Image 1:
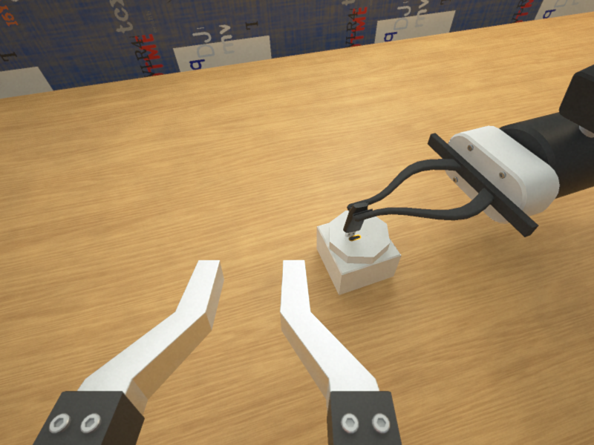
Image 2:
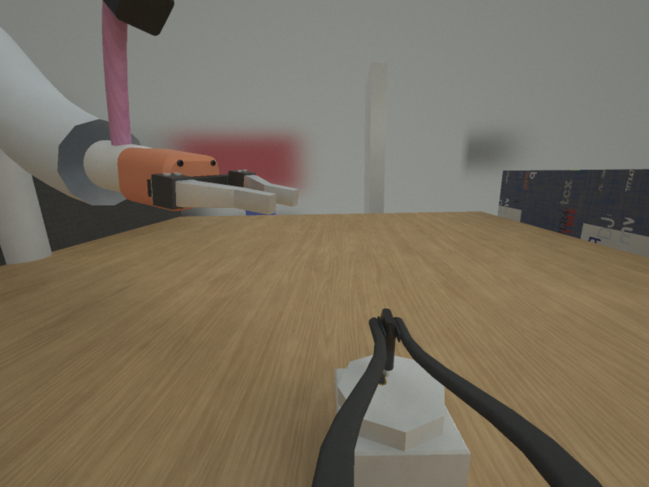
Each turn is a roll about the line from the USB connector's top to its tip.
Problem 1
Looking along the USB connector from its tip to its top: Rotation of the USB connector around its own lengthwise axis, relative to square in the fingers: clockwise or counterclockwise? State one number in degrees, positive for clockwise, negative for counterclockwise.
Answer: 0
